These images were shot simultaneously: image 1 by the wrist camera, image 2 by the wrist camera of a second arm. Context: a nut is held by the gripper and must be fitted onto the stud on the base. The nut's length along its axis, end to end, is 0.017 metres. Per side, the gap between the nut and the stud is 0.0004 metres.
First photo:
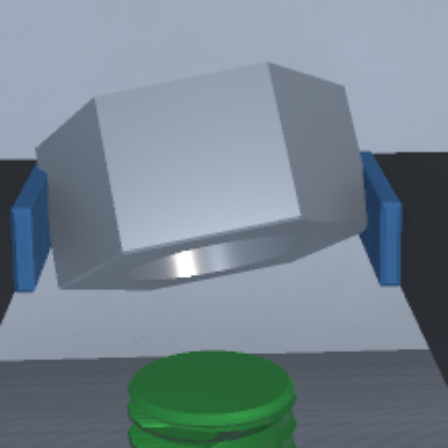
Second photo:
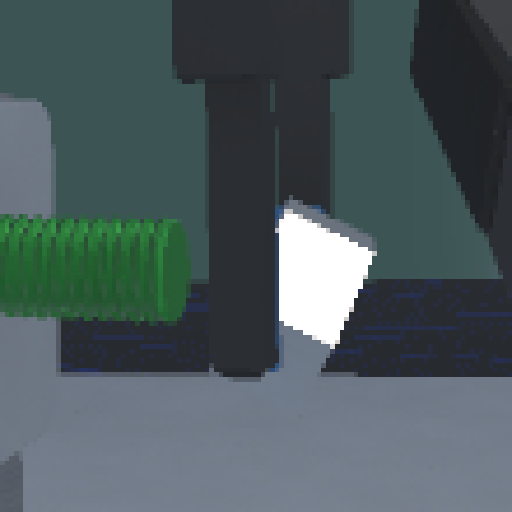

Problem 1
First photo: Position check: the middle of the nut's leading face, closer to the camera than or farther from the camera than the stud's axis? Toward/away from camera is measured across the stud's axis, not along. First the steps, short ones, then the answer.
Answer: The first photo: leading end at x=217, y=258, stud at x=210, y=380
The second photo: leading end at x=249, y=282, stud at x=176, y=270
Let g be the gap along the axis, d the offset away from the first photo's camera, and s the offset to the right in the first photo
s ≈ 1.0 mm
In the first photo it looks 13.6 mm out along the axis: 0.92 g + 0.4 d = 13.6
In the second photo it looks 1.6 mm across the axis (down is positive): 0.99 d + 0.13 s = 1.6
Solving: g = 14.1 mm, d = 1.5 mm
=> farther

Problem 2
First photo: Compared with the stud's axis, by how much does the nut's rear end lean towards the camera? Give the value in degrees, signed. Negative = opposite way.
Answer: -27

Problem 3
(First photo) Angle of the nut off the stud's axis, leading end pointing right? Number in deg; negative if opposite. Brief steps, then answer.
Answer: Leading end at x=217, y=258
10 mm back along its center line: x=200, y=174
If it were straight, that would be at x=216, y=173
The difference has a component of 15.7 px left
At about 8.77 px/mm, that's 15.7 / 8.77 = 1.8 mm
Its rear end leans asin(1.8 / 10) = 10° that way, so its leading end points right
=> 10

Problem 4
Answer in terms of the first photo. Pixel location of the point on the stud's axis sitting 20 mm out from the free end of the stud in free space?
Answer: x=207, y=213

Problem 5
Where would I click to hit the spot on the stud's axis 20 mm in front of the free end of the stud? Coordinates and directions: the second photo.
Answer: x=282, y=274

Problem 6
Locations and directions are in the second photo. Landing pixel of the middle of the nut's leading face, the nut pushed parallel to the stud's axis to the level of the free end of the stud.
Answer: x=174, y=279

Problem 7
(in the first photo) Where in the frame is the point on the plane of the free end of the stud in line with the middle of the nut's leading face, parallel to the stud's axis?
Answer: x=219, y=375

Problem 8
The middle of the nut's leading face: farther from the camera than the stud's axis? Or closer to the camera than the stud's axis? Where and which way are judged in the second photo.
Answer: closer
